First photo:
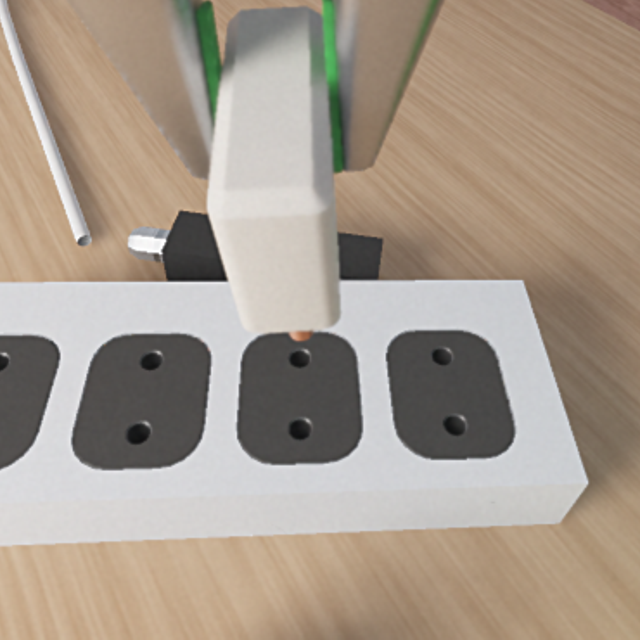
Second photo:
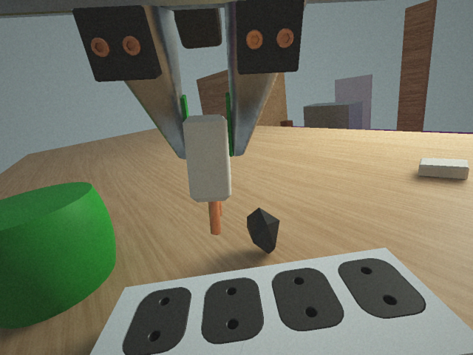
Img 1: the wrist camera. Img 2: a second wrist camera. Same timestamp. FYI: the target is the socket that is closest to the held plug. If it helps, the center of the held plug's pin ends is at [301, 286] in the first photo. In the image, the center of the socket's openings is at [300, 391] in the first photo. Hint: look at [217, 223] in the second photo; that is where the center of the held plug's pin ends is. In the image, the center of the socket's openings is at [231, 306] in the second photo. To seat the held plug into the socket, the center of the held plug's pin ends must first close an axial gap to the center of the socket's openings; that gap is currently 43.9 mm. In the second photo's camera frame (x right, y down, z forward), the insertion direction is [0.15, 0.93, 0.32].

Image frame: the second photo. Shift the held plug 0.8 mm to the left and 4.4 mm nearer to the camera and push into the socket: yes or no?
No. Swing the held plug's top 6 degrees to the left and 5 degrees nearer to the camera, pivoting on its bottom. Then make that move, and push it straight in.
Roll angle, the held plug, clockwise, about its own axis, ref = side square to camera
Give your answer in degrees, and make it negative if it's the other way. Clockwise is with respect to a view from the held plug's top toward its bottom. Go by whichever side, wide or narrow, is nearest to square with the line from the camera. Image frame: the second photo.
5
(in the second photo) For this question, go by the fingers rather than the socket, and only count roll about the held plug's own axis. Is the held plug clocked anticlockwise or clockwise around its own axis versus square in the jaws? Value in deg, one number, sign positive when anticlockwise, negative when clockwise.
0
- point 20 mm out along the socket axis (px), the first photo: [301, 342]
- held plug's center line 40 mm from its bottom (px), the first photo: [277, 125]
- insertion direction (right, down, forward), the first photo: [-0.07, 0.71, 0.70]
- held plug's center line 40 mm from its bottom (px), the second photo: [210, 133]
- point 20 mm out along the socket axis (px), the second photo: [225, 273]
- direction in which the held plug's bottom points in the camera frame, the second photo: [0.05, 0.97, 0.23]
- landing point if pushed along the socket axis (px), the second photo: [232, 298]
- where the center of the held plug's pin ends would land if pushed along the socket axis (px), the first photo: [299, 408]
